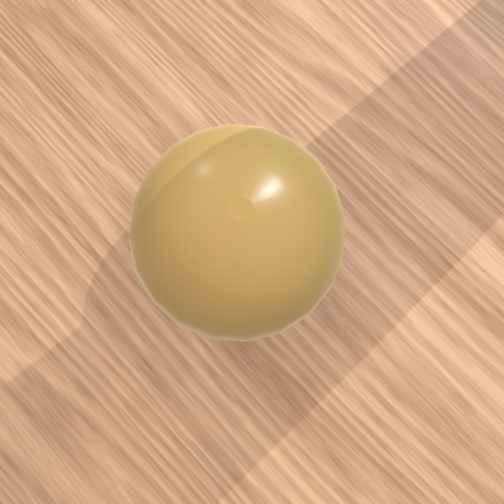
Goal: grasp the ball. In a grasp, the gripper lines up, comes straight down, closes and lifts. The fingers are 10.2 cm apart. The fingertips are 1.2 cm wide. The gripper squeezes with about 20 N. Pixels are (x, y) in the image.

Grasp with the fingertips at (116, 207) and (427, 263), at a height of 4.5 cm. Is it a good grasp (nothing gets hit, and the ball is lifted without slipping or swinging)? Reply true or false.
true
